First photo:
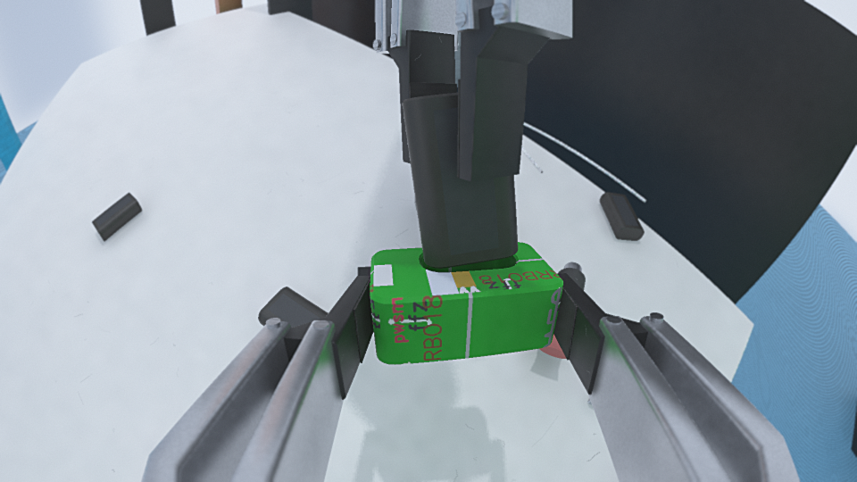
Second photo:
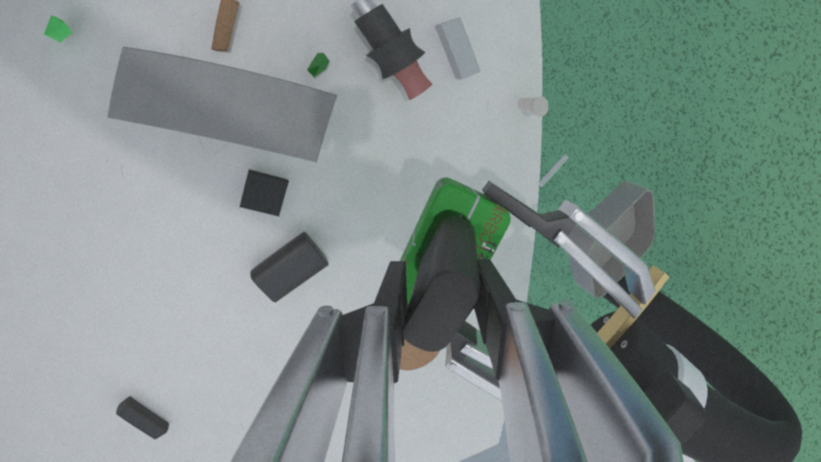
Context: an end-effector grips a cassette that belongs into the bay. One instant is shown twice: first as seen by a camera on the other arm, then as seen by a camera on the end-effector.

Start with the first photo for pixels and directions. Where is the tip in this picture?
[471, 255]

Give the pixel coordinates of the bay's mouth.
[469, 258]

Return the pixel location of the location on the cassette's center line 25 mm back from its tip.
[464, 190]

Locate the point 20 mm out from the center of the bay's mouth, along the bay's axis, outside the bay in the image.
[470, 208]

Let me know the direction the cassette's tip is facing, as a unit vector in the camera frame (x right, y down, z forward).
[0.13, 0.94, 0.33]

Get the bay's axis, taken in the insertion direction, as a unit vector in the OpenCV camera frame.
[0.01, 0.92, 0.38]

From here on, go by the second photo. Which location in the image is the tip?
[447, 248]

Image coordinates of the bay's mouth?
[442, 245]

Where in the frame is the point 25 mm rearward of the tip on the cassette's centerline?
[444, 271]

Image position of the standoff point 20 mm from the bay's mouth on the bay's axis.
[445, 259]

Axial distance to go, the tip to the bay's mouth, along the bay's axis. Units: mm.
2 mm

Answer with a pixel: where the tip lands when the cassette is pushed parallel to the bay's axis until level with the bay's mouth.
[446, 247]

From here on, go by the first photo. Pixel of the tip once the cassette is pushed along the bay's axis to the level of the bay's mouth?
[470, 260]

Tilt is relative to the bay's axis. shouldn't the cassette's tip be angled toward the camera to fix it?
no

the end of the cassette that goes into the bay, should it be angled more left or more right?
left

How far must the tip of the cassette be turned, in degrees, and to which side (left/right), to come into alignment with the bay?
7 degrees, left

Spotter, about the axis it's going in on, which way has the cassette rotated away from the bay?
Clockwise

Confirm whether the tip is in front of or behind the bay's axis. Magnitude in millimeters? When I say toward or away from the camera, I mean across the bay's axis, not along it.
2 mm in front

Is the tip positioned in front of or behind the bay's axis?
in front

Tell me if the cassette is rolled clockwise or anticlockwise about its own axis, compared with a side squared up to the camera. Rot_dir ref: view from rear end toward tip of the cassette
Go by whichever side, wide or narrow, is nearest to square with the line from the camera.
anticlockwise

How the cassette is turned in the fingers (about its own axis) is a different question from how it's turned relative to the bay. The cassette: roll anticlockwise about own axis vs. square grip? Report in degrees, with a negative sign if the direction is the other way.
-27

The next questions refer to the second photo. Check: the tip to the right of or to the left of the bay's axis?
right
